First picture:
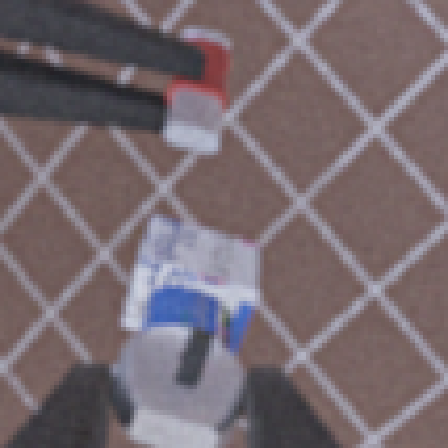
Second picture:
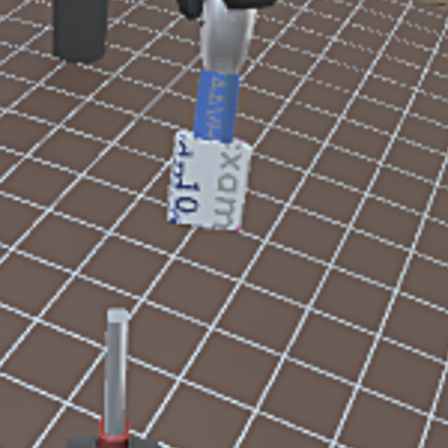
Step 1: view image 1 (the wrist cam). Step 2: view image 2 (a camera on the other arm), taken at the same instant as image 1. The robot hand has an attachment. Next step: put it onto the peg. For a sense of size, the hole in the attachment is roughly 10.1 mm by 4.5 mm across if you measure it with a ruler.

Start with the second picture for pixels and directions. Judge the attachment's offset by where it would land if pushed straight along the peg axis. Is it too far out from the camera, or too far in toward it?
Too far out from the camera, 6.3 mm.

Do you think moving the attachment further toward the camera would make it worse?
No

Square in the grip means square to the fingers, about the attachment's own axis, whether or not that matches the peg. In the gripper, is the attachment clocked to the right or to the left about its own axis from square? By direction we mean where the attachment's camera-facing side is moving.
Left

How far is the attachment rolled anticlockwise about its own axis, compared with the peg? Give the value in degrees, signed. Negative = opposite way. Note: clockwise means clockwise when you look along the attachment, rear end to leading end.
-1

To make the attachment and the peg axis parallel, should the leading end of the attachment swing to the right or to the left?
Right

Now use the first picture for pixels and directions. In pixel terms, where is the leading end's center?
(196,262)

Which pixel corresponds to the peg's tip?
(192,137)

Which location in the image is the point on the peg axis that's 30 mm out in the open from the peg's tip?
(183,199)

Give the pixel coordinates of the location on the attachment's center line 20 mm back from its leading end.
(187,324)

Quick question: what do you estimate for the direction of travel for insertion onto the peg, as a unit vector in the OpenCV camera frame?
[0.03, -0.39, 0.92]

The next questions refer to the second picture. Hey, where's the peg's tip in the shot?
(117,315)

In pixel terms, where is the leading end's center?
(201,219)

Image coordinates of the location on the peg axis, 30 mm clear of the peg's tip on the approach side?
(123,152)

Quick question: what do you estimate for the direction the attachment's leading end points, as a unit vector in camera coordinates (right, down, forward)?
[-0.11, 0.94, 0.32]

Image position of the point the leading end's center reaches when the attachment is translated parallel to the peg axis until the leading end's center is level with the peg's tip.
(196,310)

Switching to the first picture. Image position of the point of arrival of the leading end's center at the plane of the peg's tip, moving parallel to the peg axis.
(200,222)

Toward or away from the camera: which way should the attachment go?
Toward the camera

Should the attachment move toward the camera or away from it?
toward
